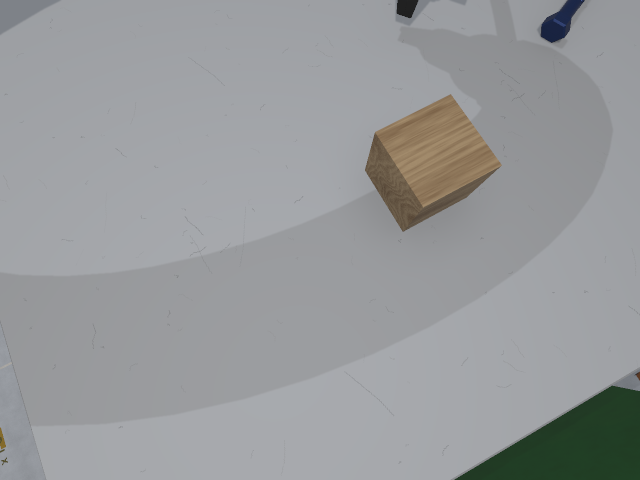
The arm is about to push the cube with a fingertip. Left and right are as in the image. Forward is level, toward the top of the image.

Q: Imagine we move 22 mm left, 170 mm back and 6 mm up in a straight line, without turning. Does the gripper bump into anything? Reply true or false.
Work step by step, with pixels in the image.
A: Path of the gripper's tip: (404, 14) to (388, 208)
Height above the table: 13 mm to 19 mm
After 109 mm, a finger hits the cube at (417, 111).
Answer: true
